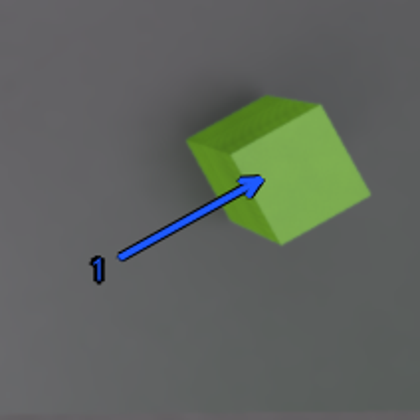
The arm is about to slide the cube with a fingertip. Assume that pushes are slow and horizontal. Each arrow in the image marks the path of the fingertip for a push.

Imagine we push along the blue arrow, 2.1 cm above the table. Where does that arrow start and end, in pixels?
From (121, 256) to (259, 180)

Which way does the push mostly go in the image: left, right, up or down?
right

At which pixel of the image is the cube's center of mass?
(273, 165)

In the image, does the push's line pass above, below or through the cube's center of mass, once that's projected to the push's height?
Through it

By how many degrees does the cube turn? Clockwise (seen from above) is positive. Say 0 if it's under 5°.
0
